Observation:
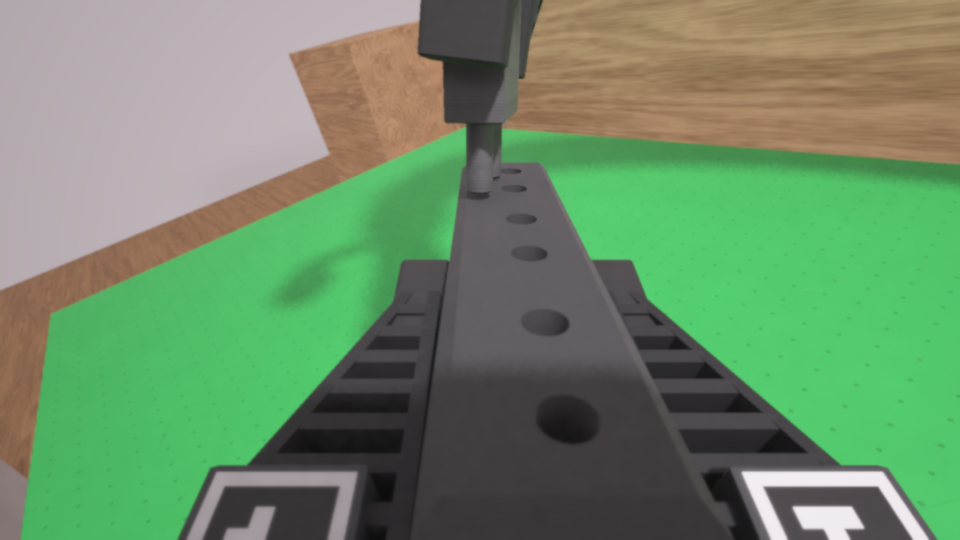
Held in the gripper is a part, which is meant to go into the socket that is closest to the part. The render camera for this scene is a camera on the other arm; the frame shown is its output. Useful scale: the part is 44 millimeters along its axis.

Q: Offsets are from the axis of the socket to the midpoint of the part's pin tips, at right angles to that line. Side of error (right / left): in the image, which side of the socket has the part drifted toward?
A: Left
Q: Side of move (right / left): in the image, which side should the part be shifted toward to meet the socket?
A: Right
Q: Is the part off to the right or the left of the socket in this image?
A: The left
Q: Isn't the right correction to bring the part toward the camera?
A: No
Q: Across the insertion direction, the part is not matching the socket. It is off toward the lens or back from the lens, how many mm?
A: Toward the lens, 8.2 mm.
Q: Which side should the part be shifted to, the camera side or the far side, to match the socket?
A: The far side, 8.2 mm.
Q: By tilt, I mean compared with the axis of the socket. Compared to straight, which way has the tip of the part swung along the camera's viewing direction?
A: Toward the camera
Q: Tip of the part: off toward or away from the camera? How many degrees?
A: Toward, 4°
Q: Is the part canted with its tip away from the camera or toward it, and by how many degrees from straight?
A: Tip toward the camera, 4°
